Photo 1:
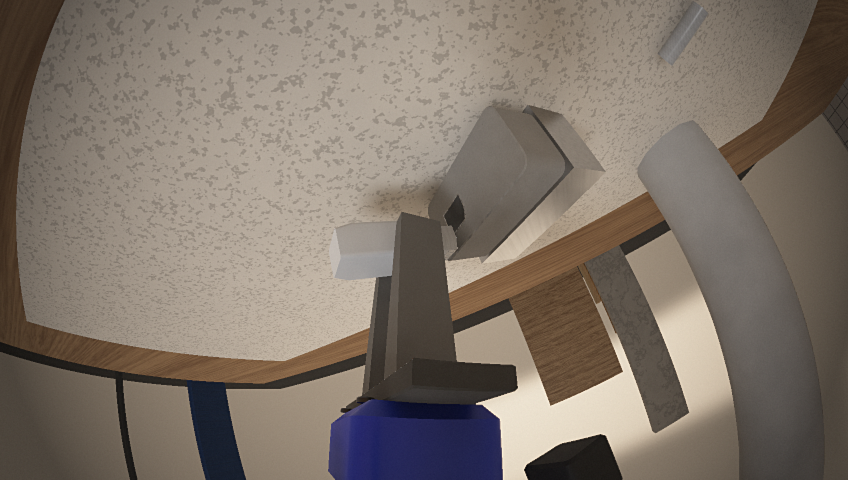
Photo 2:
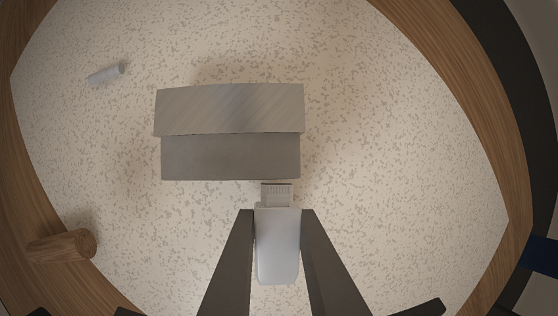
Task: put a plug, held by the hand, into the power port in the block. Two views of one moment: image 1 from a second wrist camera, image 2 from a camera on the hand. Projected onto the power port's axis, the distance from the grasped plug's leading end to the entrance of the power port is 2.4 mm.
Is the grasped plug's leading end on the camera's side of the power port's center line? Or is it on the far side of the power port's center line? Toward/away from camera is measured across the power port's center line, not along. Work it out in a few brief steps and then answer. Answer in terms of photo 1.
Photo 1: tip at (448, 244), power port at (455, 215)
Photo 2: tip at (277, 184), power port at (256, 177)
Let g be the gap along the axis, d the offset away from photo 1's camera, and s the offset downward in photo 1
s ≈ 12.4 mm
In photo 1 it looks 3.5 mm out along the axis: 0.84 g + 0.53 d - 0.03 s = 3.5
In photo 2 it looks 9.2 mm across the axis (right is positive): 0.86 d + 0.51 s = 9.2
Solving: g = 2.5 mm, d = 3.3 mm
Answer: Far side

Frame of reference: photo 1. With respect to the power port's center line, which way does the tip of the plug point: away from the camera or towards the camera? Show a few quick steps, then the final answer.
Tip at (448, 244)
50 mm back along its center line: (334, 253)
If it were straight, that would be at (333, 256)
The difference has a component of 0.7 px towards the camera
At about 0.47 px/mm, that's 0.7 / 0.47 = 1.5 mm
Its rear end leans asin(1.5 / 50) = 2° that way, so its tip points away from the camera
Answer: Away

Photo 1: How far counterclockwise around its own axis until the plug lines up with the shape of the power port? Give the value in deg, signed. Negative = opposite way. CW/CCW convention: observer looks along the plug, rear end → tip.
1

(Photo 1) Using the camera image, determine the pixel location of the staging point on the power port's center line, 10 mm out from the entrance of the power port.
(434, 216)

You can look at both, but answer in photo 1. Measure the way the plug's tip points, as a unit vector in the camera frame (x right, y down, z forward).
[0.88, -0.06, 0.47]

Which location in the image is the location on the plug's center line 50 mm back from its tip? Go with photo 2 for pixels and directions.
(275, 278)

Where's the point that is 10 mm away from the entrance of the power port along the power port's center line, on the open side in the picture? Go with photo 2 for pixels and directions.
(257, 197)

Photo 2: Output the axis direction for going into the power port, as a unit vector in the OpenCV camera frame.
[-0.02, -1.00, 0.01]

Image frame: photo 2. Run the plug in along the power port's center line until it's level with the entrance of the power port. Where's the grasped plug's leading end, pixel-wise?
(276, 178)

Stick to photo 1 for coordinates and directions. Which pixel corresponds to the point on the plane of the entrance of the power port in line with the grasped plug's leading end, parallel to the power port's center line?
(453, 244)
